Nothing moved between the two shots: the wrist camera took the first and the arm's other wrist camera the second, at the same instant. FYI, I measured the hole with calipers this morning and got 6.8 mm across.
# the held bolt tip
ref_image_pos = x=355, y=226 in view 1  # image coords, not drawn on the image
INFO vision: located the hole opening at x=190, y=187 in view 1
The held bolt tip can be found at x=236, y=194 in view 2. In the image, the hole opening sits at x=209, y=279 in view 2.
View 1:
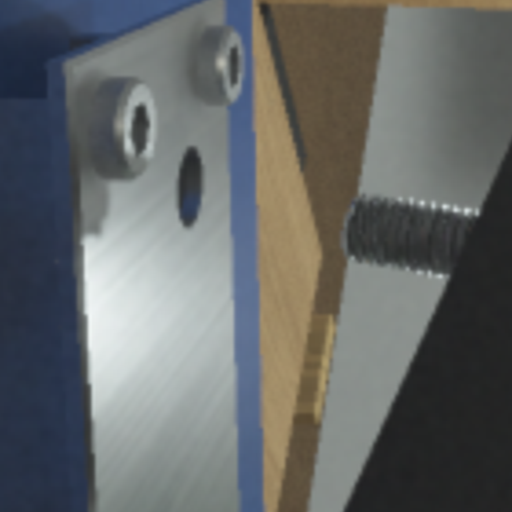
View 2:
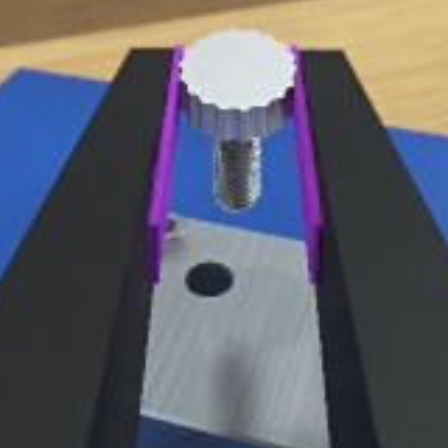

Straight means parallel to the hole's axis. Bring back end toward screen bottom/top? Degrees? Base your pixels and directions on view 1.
Toward screen top, 8°
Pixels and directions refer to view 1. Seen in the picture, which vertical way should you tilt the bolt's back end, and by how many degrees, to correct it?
Up, 8°
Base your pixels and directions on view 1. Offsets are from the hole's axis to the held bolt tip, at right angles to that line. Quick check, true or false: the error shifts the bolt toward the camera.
False
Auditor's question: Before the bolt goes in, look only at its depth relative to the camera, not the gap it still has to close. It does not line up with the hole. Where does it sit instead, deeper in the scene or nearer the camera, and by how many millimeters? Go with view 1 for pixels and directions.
Deeper in the scene, 2.1 mm
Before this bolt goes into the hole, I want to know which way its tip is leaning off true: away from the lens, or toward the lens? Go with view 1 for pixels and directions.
Away from the lens
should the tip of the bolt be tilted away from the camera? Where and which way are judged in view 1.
no
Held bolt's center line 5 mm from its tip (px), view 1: x=412, y=236
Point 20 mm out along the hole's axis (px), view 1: x=434, y=192
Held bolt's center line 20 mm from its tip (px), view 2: x=238, y=81
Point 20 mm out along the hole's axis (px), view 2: x=209, y=150
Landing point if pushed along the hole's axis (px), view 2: x=235, y=278
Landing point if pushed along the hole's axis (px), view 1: x=196, y=222
